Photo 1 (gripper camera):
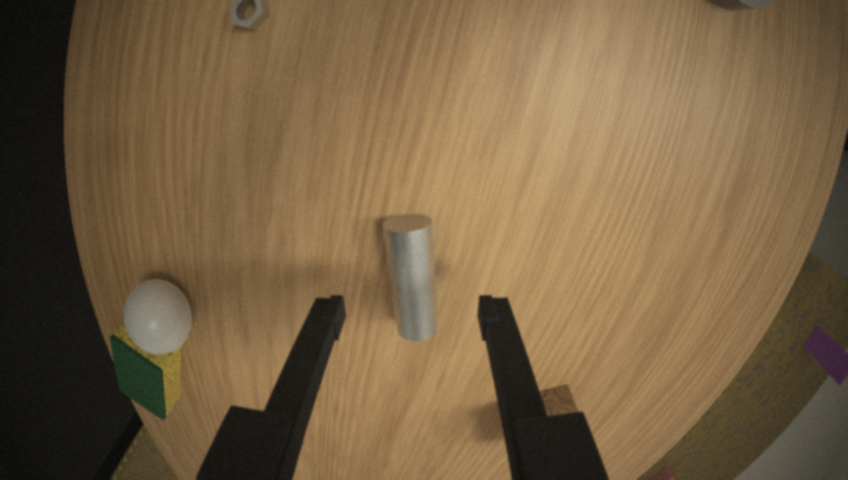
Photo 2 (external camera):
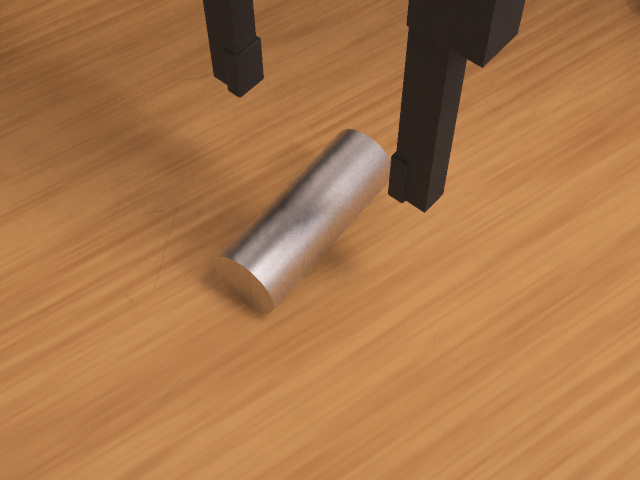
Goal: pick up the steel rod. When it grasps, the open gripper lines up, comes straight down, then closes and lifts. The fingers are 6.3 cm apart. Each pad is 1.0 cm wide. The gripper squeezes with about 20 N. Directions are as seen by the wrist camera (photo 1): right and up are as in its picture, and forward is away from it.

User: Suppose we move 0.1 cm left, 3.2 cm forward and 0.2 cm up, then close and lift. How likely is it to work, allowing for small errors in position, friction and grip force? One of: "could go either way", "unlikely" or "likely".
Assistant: unlikely

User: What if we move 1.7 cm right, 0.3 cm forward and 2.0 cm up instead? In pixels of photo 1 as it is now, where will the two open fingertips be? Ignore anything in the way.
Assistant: (380, 263) and (512, 261)

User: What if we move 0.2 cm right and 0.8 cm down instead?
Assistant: (350, 322) and (481, 322)

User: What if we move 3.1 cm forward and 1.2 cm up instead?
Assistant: (357, 274) and (469, 273)

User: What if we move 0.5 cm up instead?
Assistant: (344, 296) and (478, 295)

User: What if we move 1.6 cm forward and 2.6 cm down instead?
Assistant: (353, 346) and (471, 346)

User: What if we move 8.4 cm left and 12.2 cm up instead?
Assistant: (214, 84) and (312, 67)

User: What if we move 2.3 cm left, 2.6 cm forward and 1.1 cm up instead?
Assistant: (316, 275) and (429, 276)

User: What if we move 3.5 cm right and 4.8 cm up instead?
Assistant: (418, 203) and (548, 203)
